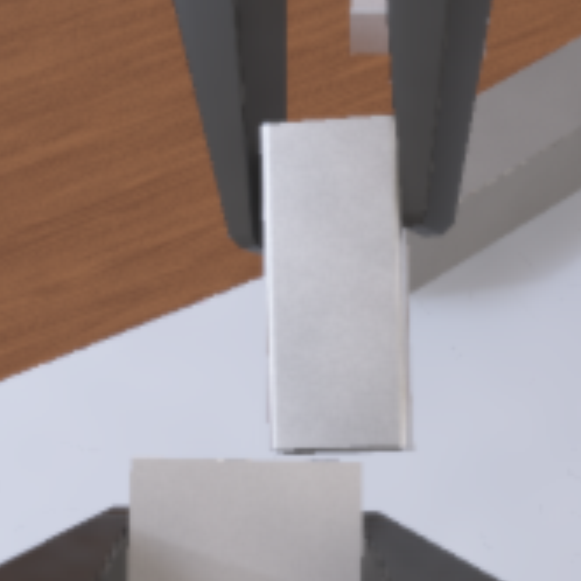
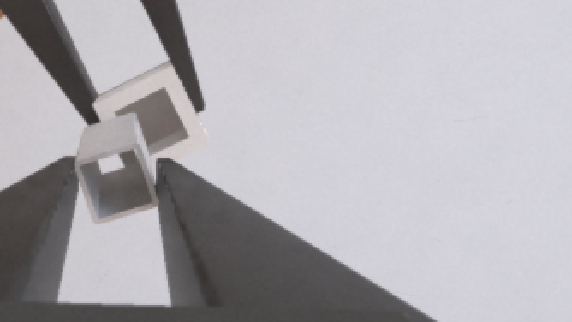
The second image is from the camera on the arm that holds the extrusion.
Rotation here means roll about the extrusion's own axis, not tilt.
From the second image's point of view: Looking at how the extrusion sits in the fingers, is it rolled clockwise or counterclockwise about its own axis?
Counterclockwise
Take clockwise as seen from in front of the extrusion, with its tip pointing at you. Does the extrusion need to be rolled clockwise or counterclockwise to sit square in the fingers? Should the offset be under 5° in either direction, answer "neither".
Counterclockwise
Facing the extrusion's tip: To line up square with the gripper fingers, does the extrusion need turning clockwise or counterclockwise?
Counterclockwise
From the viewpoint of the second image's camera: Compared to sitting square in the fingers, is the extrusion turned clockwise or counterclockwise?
Counterclockwise
